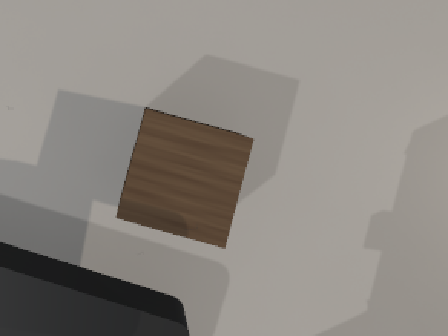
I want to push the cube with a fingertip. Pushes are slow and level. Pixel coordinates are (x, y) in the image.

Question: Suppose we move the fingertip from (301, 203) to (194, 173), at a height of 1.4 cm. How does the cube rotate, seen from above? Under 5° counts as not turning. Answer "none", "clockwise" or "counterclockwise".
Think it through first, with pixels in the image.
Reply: In the image, it goes mostly left.
The center of mass is at (181, 171).
The push's line passes through the center of mass.
Pushing left, through the center of mass, slides it with almost no turn.
Answer: none
